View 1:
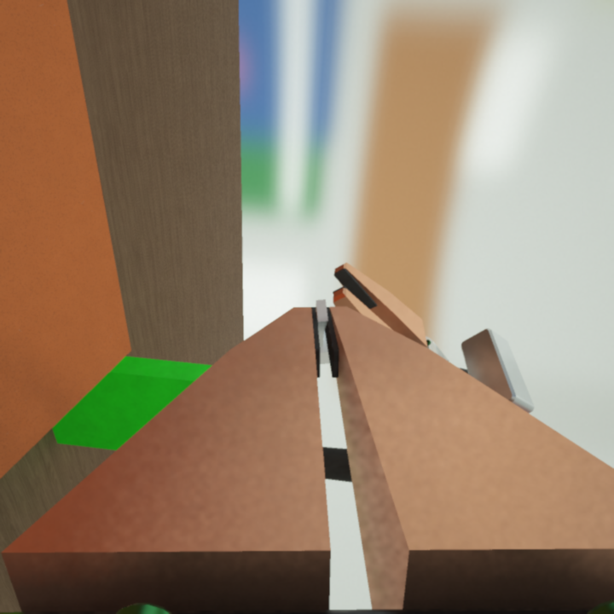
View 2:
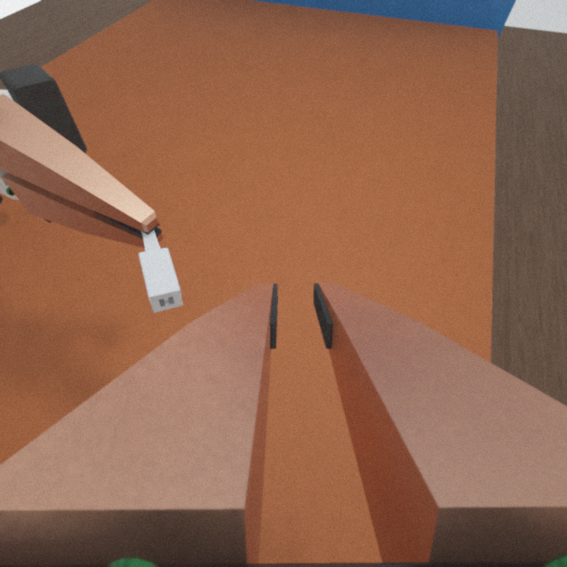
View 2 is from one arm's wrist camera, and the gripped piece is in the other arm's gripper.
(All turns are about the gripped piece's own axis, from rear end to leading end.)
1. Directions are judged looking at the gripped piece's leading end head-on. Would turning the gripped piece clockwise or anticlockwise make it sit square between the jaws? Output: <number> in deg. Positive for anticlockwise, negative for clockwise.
5
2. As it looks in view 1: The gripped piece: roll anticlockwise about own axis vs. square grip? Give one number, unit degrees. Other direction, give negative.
5
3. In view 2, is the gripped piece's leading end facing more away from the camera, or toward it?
Toward
